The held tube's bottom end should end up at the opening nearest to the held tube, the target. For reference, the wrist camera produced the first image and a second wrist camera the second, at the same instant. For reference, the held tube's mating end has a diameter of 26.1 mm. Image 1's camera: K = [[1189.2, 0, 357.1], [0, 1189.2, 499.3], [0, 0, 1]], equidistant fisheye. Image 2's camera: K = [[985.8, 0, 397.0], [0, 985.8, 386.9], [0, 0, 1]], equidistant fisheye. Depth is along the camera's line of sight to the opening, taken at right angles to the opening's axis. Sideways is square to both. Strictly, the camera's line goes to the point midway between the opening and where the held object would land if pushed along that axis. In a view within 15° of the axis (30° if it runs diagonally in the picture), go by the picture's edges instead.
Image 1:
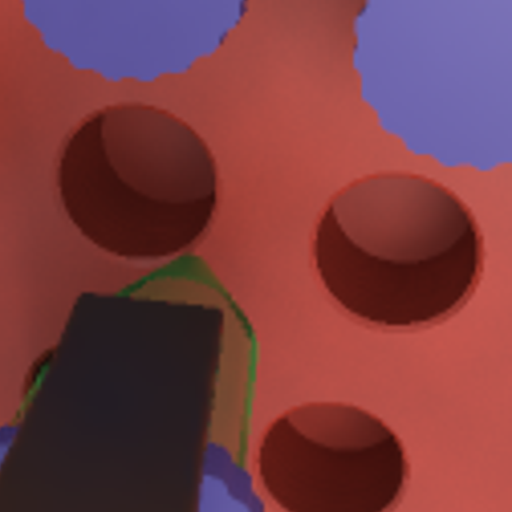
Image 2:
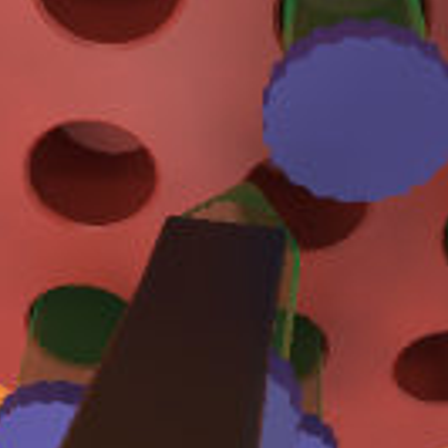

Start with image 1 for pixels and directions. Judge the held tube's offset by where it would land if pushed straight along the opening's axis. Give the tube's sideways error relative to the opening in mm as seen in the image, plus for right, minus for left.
+16 mm
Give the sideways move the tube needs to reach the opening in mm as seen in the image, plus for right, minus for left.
-16 mm
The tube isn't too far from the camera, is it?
Yes, it is.
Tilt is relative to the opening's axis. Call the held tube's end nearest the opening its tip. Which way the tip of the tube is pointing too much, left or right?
It points too much to the left.
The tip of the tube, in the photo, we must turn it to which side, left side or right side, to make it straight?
right
